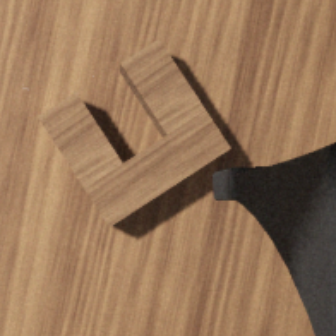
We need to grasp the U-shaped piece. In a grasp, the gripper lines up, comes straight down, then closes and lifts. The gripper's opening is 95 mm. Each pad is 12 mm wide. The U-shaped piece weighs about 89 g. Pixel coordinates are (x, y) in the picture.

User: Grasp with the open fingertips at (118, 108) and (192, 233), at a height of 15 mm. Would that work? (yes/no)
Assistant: yes
